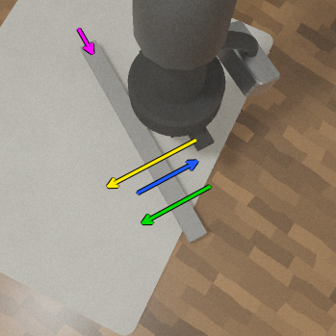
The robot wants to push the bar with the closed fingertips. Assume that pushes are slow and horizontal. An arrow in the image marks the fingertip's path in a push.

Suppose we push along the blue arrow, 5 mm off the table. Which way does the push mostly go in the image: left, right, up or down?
right

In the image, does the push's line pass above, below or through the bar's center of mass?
Below it

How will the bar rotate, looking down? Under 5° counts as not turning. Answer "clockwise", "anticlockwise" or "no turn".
anticlockwise
